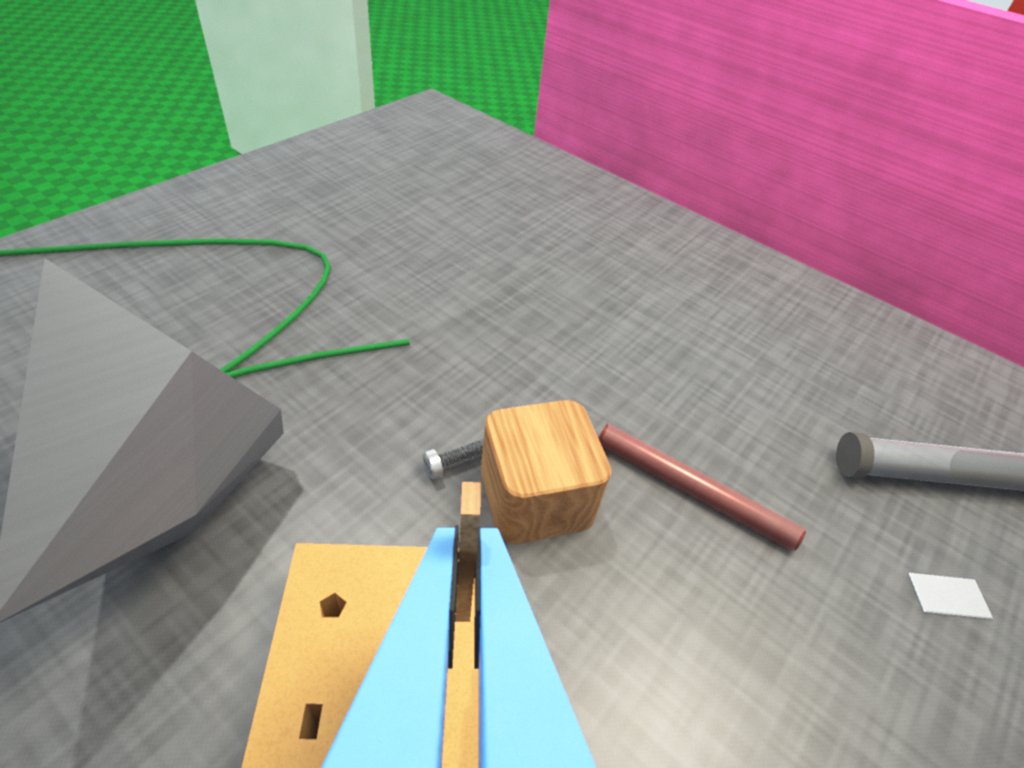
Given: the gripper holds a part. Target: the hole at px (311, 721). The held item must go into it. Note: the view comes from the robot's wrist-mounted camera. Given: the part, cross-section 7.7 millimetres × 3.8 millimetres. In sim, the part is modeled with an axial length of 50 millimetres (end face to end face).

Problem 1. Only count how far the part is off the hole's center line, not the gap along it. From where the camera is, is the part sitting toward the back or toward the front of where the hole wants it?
back

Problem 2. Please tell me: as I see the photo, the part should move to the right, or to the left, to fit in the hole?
To the left

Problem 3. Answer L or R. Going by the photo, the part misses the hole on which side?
R
